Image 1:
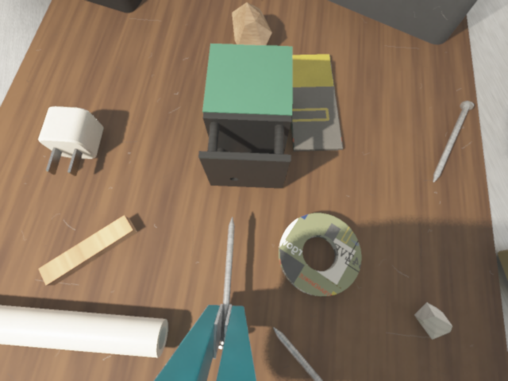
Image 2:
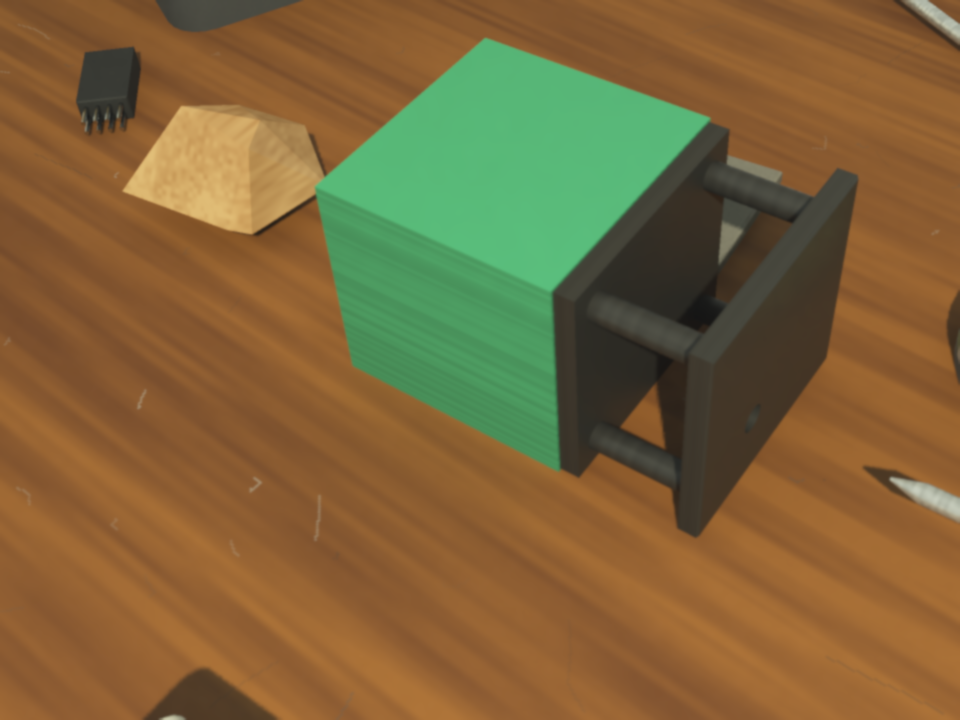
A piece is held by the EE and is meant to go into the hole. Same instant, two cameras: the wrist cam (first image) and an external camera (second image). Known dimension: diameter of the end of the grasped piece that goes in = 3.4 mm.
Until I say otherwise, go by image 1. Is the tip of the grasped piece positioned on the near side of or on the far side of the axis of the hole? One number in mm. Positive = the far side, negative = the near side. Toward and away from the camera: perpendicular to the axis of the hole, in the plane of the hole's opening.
0
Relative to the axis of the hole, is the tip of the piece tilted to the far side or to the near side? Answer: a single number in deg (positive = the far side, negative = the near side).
0
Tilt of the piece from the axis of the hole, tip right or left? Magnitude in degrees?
0°
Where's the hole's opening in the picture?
[234, 179]
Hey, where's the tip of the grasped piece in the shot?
[232, 217]
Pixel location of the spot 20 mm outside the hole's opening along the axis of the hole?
[231, 212]
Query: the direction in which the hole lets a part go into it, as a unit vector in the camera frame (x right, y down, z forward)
[0.05, -0.95, 0.32]
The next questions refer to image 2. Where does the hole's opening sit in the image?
[752, 418]
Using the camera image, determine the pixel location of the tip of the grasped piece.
[890, 478]
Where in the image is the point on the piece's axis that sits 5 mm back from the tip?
[922, 493]
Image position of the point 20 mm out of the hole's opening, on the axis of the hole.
[873, 474]
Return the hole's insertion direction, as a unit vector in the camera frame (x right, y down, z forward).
[-0.81, -0.39, 0.44]
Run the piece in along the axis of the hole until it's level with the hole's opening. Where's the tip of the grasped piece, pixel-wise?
[754, 416]
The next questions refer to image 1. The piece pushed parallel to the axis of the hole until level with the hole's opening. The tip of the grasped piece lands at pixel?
[235, 179]
